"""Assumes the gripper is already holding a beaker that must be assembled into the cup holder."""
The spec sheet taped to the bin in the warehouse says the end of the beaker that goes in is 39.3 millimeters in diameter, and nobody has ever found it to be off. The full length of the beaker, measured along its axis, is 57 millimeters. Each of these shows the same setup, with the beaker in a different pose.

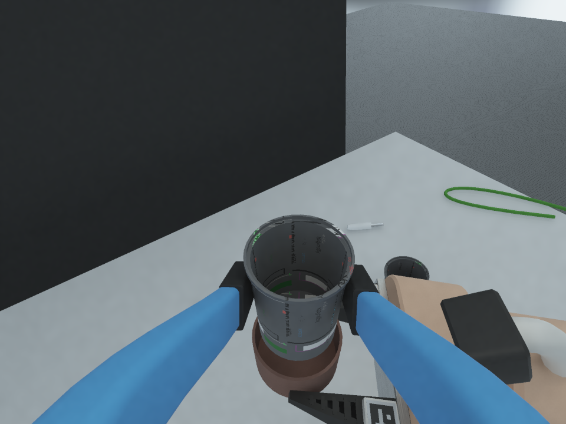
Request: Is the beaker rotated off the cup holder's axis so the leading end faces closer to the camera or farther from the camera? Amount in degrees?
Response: 0°
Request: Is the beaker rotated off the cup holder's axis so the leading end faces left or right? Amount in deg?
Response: 0°
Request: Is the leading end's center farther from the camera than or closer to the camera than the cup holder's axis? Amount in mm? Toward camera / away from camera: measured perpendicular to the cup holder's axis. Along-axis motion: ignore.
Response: 0.0 mm
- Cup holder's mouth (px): (296, 332)

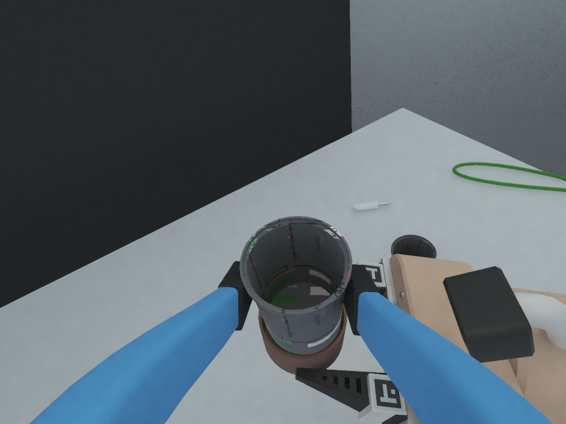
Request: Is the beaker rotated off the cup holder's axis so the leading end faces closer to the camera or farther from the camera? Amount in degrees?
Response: 4° farther
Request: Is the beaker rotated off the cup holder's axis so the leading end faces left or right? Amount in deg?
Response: 3° right
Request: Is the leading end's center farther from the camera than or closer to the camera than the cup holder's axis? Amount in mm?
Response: 4.9 mm closer
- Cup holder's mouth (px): (302, 313)

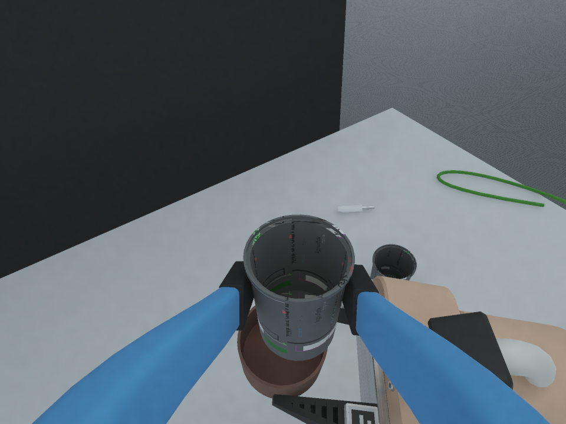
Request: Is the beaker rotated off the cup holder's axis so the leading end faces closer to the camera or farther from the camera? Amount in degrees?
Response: 6° closer
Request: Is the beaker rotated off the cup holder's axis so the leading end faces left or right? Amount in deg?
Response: 3° right
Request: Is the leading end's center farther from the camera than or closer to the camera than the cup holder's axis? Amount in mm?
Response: 4.6 mm farther
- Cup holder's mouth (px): (282, 338)

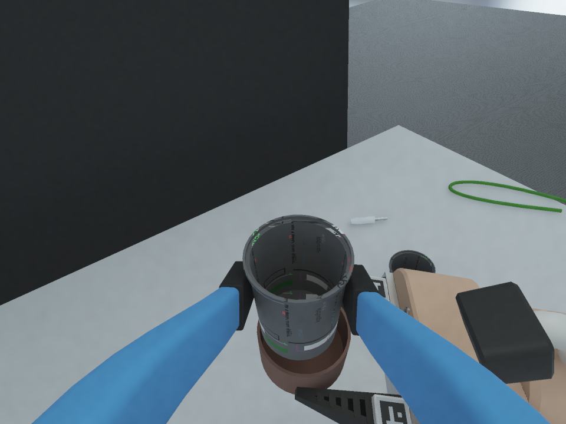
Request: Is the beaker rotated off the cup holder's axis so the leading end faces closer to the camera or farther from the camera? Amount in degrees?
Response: 0°
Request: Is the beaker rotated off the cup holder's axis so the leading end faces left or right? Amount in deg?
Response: 1° right
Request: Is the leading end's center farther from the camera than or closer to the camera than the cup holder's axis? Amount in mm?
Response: 1.3 mm farther
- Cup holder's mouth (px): (303, 327)

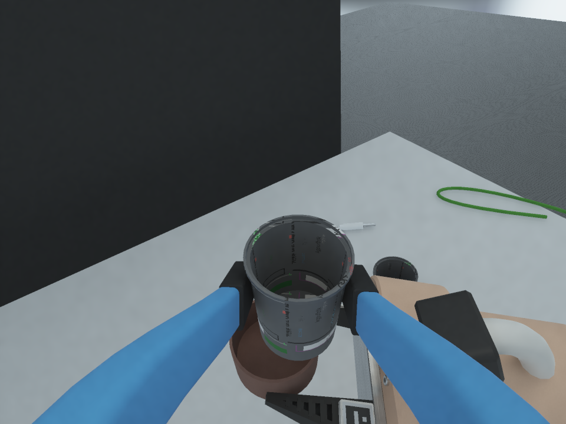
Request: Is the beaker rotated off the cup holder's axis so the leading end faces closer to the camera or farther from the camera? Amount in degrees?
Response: 0°
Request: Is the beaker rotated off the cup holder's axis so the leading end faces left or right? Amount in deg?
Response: 0°
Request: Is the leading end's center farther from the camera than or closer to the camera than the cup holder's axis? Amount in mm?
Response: 0.9 mm farther
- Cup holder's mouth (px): (274, 334)

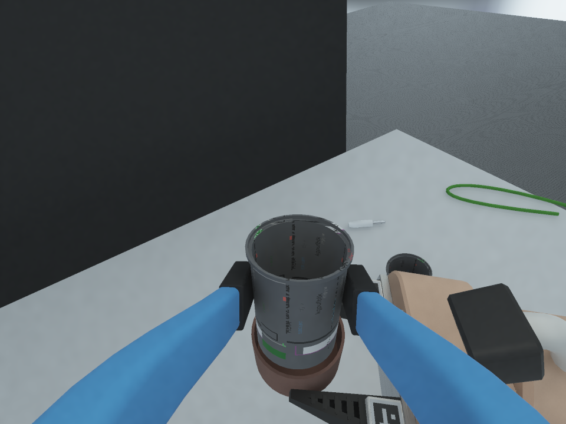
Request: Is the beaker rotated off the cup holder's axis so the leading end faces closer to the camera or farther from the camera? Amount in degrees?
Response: 11° closer
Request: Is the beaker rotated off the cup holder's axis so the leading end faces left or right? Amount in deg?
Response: 0°
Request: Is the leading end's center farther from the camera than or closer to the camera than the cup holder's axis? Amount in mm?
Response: 4.6 mm closer
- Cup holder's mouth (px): (297, 329)
